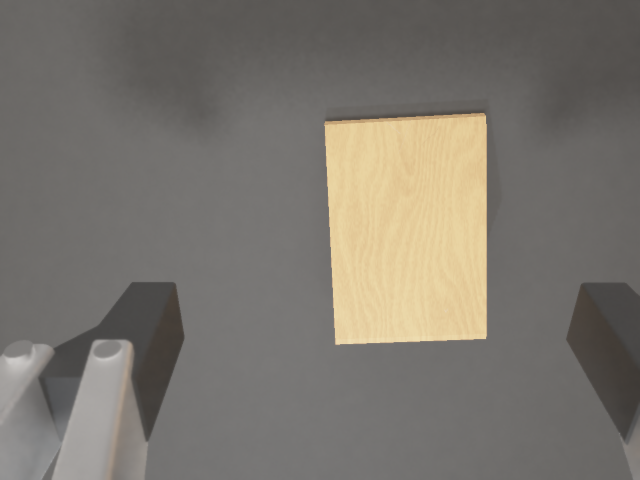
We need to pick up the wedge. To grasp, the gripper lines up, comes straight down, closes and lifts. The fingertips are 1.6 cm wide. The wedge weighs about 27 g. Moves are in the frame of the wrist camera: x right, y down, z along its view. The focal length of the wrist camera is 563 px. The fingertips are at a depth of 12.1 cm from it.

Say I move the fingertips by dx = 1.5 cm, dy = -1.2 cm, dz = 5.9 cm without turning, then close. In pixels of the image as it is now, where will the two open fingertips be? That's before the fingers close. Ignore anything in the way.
(274, 251) and (537, 251)

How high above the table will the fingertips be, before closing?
0.9 cm

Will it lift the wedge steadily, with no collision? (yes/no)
yes

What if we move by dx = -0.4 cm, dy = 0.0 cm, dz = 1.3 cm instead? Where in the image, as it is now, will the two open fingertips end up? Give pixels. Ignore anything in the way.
(176, 304) and (530, 305)

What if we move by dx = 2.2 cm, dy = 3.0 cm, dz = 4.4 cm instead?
(292, 394) and (580, 396)
